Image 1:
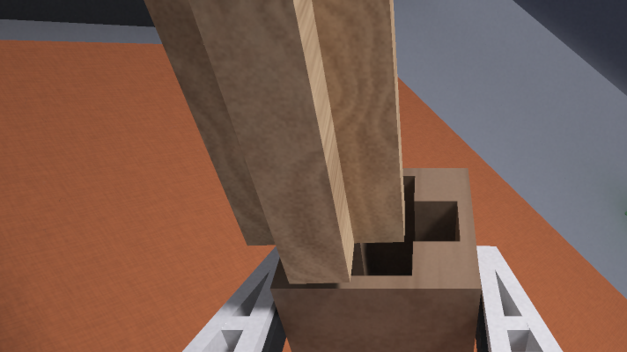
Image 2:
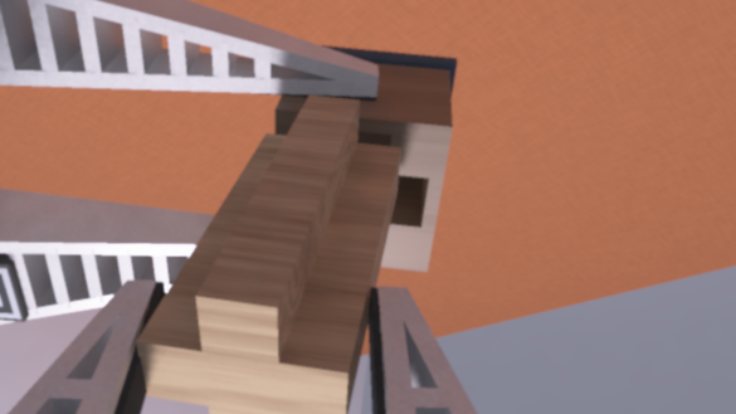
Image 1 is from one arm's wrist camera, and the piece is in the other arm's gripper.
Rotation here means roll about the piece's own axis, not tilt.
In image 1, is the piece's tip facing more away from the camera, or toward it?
away
